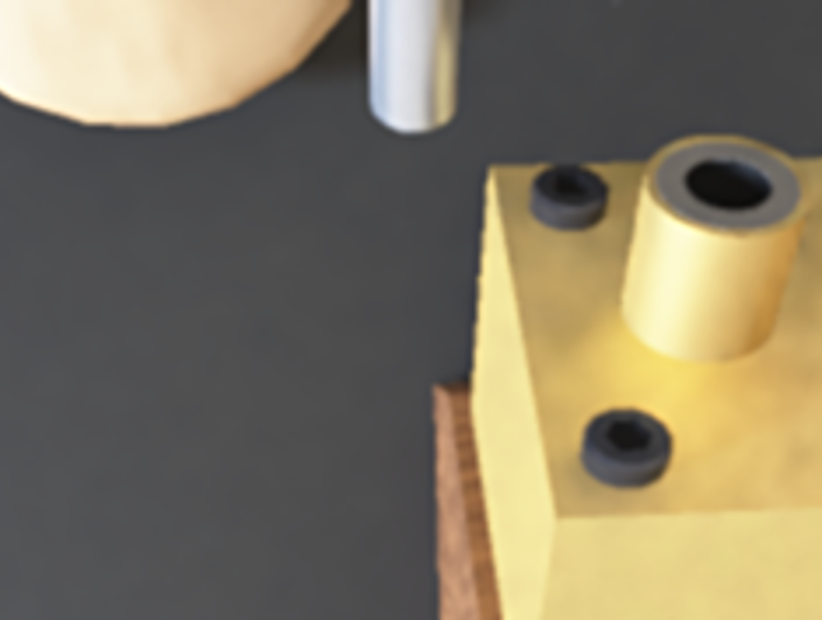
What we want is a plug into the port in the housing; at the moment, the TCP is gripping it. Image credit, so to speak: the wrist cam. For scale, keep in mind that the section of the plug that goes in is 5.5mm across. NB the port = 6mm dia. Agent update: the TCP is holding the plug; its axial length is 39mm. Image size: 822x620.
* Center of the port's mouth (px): [728, 185]
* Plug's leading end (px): [413, 114]
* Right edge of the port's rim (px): [772, 189]
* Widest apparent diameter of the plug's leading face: 58 px
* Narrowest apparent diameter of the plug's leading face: 37 px
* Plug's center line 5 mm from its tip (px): [415, 40]
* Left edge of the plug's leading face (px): [384, 111]
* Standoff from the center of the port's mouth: 3.2 mm
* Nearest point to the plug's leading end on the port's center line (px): [738, 139]
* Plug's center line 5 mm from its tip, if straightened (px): [415, 37]
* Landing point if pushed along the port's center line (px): [412, 161]
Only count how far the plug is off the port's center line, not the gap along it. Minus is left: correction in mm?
21.4 mm
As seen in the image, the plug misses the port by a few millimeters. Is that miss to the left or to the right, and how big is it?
To the left, 21.4 mm
